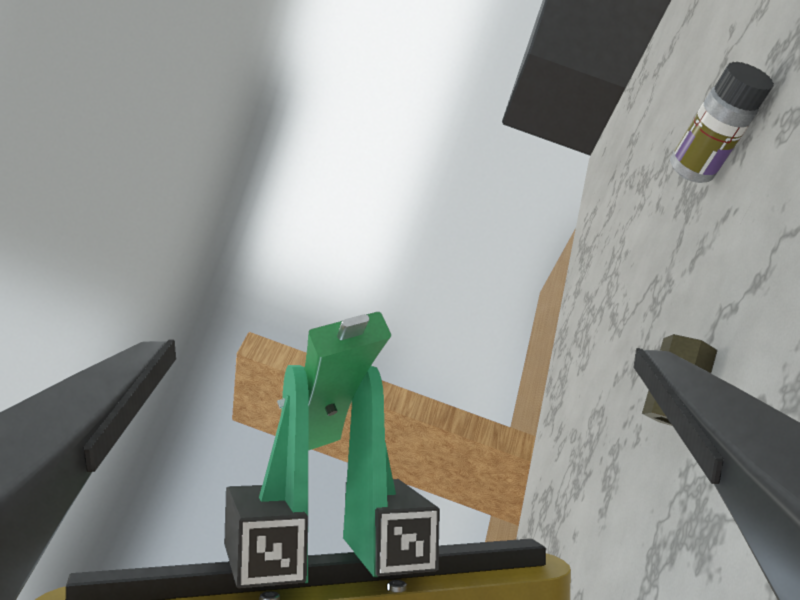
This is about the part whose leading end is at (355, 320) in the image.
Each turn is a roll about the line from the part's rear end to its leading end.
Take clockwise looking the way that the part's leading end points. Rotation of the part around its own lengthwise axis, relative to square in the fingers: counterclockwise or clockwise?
Clockwise
